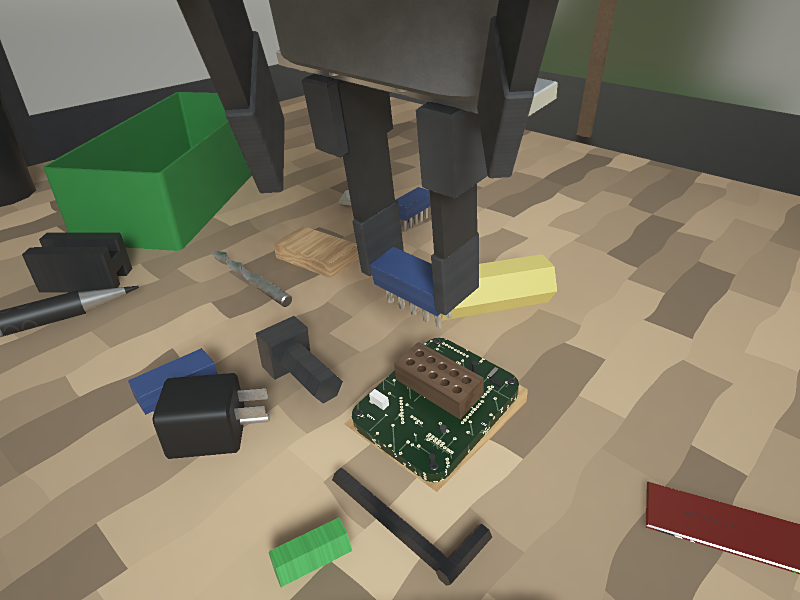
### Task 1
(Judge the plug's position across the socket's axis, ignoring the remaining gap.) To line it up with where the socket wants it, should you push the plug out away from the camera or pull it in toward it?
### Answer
Pull in
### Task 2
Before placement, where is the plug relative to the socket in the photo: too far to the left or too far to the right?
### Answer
It's too far to the left.
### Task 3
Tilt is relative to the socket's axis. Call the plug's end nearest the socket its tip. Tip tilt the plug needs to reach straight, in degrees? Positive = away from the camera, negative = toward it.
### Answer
-2.1°
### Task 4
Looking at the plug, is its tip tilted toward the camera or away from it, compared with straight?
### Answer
away
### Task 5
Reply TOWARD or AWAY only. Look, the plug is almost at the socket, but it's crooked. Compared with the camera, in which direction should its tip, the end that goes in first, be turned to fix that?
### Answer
TOWARD
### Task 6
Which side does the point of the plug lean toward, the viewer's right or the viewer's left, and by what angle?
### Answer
The viewer's right, 3.0°
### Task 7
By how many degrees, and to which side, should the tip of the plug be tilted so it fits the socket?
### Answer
3.0° to the left
